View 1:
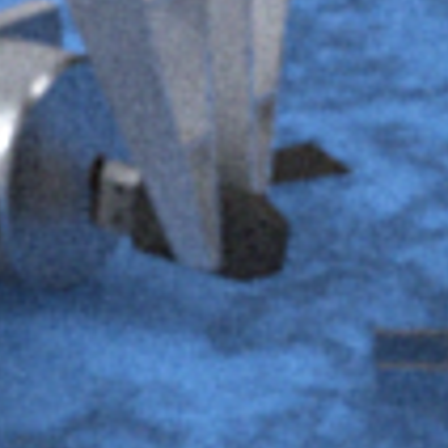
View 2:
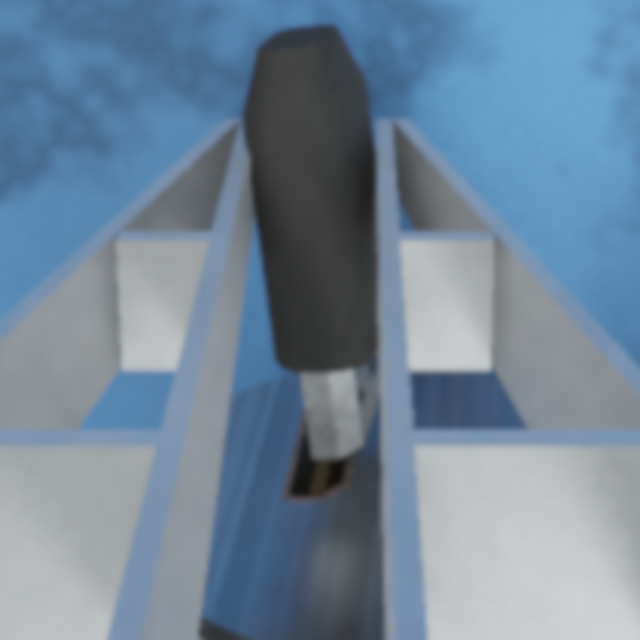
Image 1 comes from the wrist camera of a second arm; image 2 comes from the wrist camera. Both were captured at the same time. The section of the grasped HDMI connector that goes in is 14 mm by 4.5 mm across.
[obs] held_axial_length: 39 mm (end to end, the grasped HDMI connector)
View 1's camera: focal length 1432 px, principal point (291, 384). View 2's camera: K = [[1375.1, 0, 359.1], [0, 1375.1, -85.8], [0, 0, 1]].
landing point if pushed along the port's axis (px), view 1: (88, 191)
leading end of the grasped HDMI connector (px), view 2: (349, 424)
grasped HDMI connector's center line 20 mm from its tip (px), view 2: (323, 227)
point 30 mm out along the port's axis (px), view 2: (307, 168)
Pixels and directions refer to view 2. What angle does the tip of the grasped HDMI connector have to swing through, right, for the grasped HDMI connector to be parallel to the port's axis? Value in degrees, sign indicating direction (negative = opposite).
-4
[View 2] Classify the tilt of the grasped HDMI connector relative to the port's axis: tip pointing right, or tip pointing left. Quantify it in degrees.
4° right
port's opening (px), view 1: (97, 192)
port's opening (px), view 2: (323, 452)
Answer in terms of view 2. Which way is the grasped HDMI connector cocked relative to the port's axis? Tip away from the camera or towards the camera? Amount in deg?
6° towards
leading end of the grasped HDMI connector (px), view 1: (104, 195)
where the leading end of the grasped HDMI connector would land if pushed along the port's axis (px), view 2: (351, 459)
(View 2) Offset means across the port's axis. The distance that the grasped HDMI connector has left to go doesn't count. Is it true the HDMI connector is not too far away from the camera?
Yes
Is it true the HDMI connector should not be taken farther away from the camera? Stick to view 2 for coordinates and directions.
No
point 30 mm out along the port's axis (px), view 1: (224, 222)
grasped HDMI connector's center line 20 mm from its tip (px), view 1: (193, 222)
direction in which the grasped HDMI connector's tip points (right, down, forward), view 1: [-0.91, -0.30, 0.29]
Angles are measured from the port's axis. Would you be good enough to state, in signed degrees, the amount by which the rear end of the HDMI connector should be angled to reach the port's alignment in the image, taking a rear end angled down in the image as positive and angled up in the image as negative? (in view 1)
-3°
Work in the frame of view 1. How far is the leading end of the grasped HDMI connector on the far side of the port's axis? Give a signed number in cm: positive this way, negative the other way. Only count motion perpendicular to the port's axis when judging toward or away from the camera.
-0.3
